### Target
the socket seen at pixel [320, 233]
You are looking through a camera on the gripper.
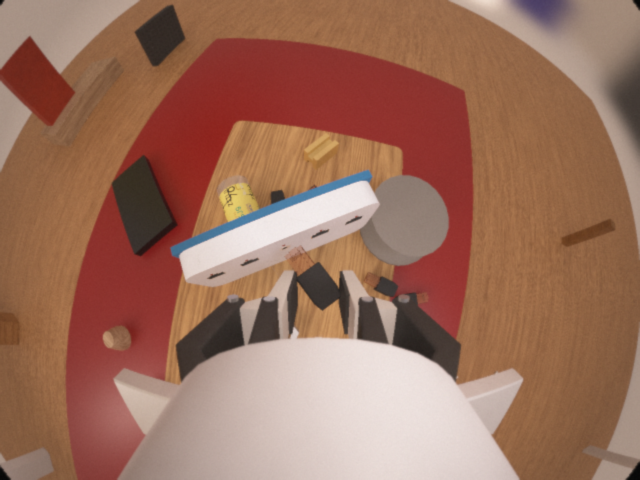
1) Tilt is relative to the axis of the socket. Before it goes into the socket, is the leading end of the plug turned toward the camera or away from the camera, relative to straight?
away
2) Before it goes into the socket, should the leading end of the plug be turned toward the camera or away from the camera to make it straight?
toward
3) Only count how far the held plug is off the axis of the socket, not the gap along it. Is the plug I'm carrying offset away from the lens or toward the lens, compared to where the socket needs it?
It's offset toward the lens.
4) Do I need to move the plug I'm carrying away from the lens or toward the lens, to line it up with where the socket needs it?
I need to move it away from the lens.
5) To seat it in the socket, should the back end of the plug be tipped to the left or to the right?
left
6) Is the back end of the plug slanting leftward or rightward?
It slants rightward.
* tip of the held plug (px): (293, 252)
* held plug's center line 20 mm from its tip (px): (313, 278)
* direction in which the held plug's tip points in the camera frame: [-0.59, -0.74, 0.30]
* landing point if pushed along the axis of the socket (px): (288, 240)
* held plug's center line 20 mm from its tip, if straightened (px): (306, 283)
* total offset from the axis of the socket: 27 mm
